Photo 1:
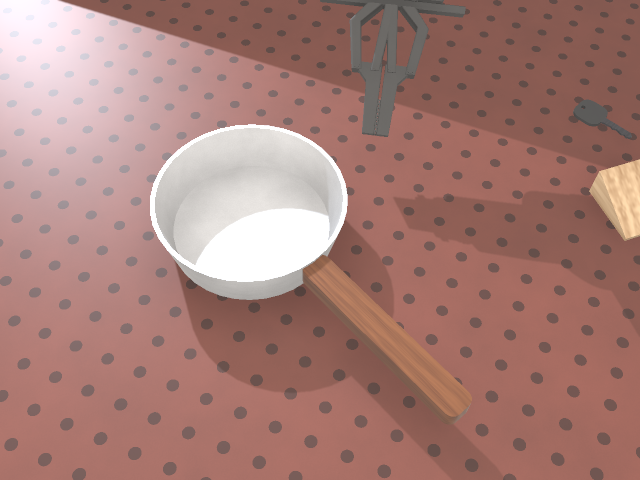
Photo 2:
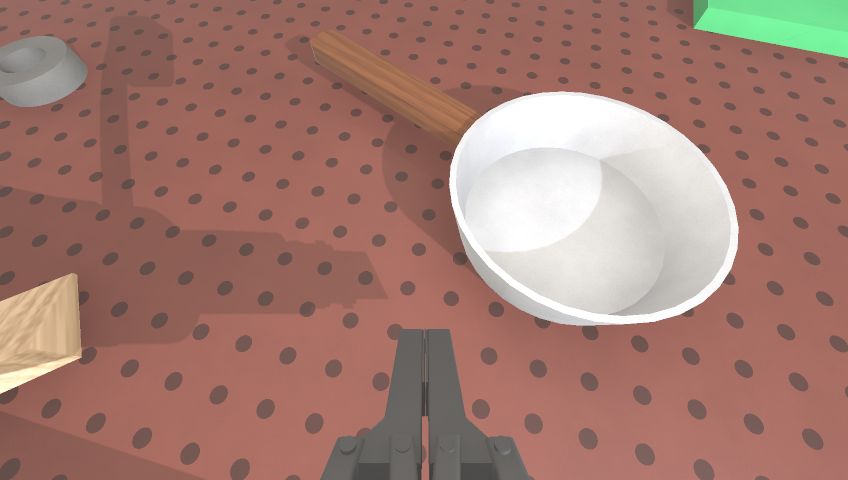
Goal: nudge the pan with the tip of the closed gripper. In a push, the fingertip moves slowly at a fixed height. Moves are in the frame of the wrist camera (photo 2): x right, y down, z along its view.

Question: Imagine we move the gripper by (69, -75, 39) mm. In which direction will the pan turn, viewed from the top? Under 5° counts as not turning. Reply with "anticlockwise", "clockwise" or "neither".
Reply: neither
